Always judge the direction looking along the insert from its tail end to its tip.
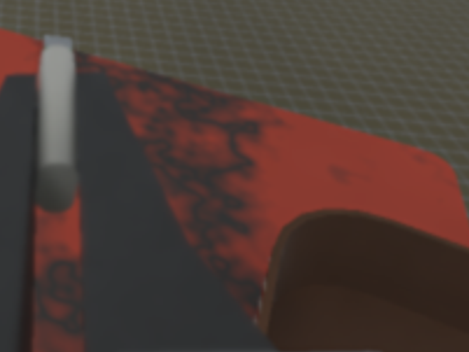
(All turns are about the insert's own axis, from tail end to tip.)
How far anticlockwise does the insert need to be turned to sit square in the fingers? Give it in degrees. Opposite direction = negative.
9
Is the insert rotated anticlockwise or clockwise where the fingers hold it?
Clockwise
